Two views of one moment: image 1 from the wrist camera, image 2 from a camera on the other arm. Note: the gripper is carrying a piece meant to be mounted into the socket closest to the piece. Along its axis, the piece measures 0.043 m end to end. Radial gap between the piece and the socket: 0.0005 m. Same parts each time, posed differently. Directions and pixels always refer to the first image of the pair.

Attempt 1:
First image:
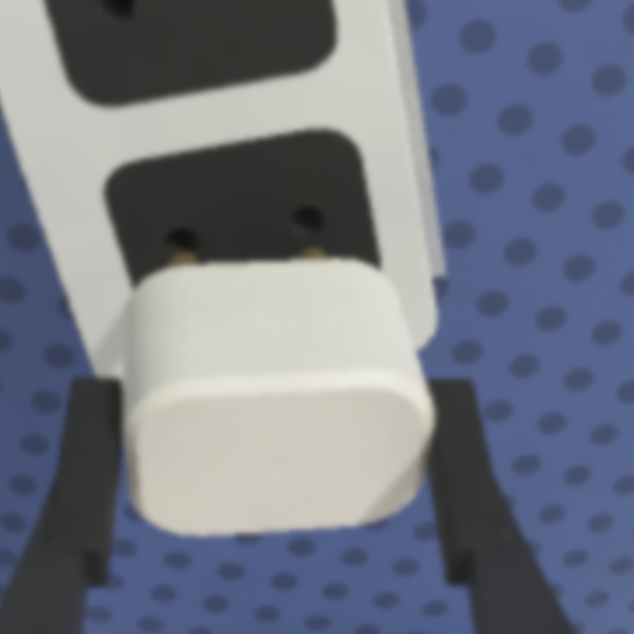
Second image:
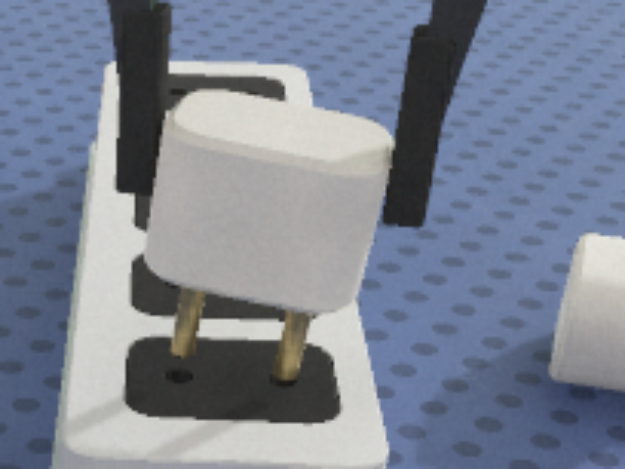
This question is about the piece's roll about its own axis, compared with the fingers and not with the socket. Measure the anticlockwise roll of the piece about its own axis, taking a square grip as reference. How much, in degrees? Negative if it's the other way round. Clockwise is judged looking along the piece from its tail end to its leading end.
0
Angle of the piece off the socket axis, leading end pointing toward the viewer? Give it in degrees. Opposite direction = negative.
-1
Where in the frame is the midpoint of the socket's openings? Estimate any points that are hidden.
(244, 232)

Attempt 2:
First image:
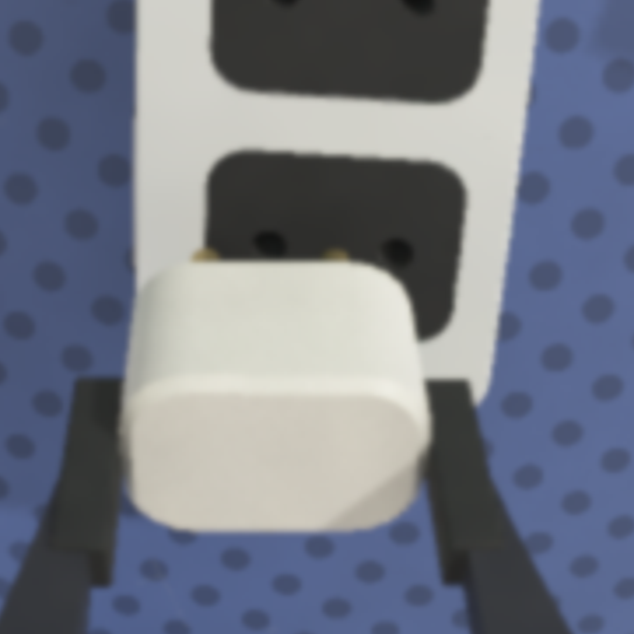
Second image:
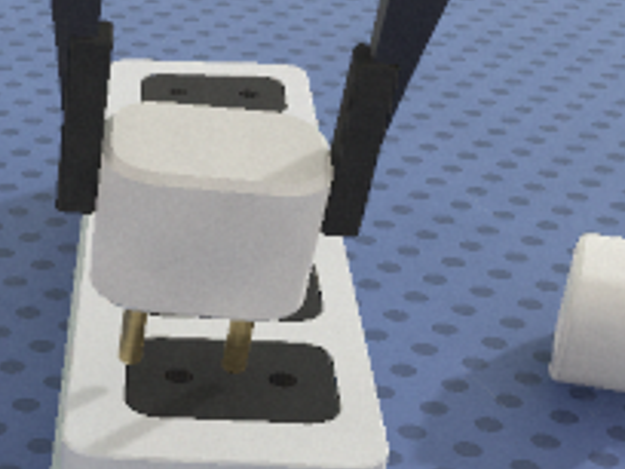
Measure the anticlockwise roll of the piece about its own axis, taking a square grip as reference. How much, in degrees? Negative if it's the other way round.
0
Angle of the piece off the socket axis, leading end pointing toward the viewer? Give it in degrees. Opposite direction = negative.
8
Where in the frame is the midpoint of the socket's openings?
(332, 250)
